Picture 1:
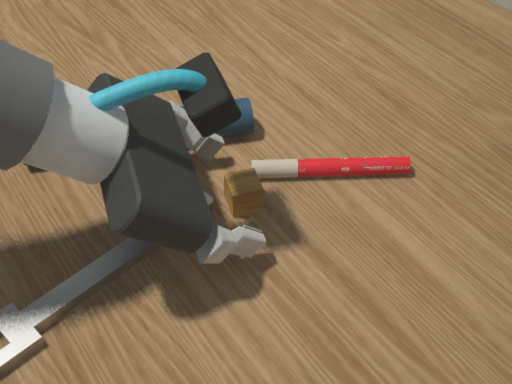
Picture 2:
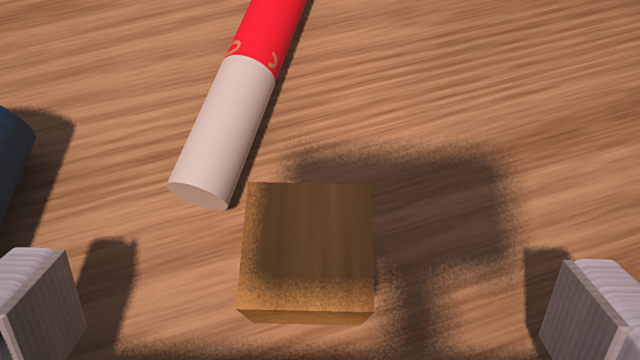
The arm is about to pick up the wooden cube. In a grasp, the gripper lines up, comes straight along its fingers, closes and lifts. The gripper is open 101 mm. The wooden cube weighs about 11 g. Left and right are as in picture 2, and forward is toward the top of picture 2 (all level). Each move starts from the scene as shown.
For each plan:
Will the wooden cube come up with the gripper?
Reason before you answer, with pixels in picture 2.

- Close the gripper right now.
Open fingertips: (78, 288) and (548, 298)
Their height above the table: 17 mm
Way in: clear.
The fingers overlap it by 10 mm from their tips.
Width at the pads: 25 mm
Once gripped, the pads press on it head-on.
Weight: about 11 g
Center of mass: (308, 258)
The pads can hold that.
Answer: Yes

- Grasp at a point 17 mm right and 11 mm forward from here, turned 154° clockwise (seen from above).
Open fingertips: (173, 344) and (573, 161)
Their height above the table: 17 mm
Way in: clear.
The fingers overlap it by 23 mm from their tips.
Width at the pads: 28 mm
Once gripped, the pads press on it head-on.
Weight: about 11 g
Center of mass: (308, 258)
The pads can hold that.
Answer: Yes
